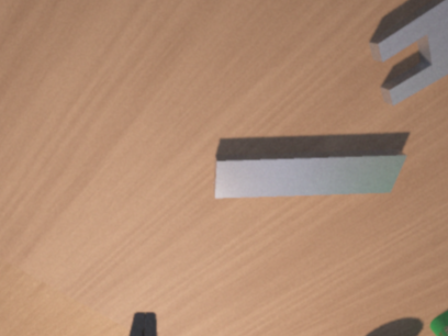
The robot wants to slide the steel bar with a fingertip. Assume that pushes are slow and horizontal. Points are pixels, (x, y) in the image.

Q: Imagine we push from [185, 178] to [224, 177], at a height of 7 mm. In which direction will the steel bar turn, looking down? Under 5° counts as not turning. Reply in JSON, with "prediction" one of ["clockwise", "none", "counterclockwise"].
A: {"prediction": "none"}
